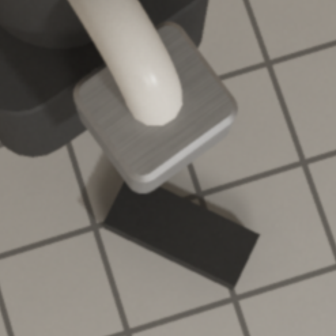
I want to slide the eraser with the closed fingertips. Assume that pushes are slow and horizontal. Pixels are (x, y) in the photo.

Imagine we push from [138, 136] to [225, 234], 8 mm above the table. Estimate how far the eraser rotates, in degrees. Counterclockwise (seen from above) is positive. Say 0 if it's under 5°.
-11
